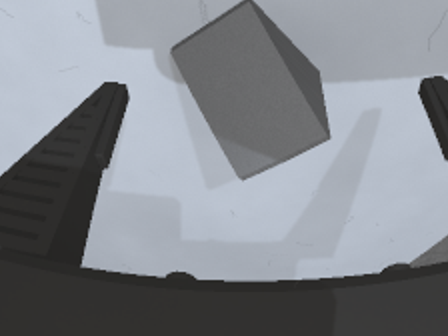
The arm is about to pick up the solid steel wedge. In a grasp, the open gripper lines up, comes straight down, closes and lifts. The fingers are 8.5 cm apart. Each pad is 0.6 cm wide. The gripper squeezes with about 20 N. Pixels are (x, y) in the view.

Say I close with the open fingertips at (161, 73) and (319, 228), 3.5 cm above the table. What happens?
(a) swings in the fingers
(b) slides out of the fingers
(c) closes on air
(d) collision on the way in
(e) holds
c
